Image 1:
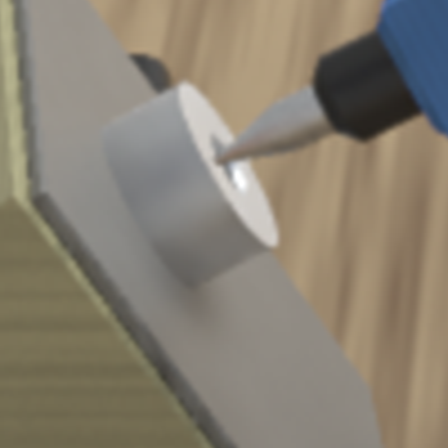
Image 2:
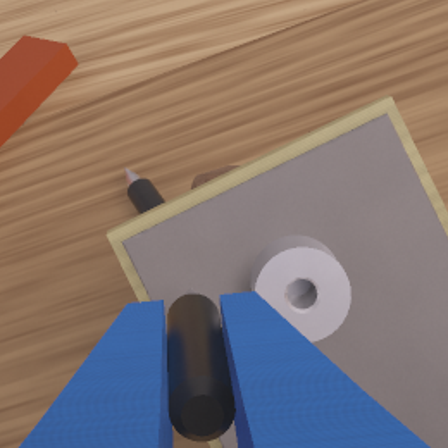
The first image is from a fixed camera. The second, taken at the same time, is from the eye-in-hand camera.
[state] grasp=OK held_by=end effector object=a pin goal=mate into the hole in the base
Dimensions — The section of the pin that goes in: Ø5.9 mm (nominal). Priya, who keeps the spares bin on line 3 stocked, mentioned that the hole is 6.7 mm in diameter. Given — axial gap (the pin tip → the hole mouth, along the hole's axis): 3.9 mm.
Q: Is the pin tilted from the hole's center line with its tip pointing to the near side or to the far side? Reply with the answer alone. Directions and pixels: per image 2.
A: Near side
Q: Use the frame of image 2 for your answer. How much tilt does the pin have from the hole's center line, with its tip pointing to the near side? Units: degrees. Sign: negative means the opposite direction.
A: 2
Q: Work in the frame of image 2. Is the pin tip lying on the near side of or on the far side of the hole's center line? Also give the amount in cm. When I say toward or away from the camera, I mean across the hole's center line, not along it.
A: 0.85 cm to the near side
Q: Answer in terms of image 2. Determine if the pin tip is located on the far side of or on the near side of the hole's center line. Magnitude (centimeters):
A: 0.85 cm to the near side
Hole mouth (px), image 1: x=228, y=164
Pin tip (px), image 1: x=215, y=161
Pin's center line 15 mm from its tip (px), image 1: x=338, y=101
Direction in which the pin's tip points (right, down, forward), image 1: [-0.83, 0.47, 0.30]
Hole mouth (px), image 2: x=302, y=295
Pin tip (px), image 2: x=190, y=290
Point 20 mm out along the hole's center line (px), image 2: x=318, y=329
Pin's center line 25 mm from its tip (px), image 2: x=195, y=340
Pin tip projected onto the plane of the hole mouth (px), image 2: x=190, y=285
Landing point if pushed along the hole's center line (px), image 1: x=184, y=178
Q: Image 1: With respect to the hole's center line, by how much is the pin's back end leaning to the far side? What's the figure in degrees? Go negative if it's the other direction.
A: 1
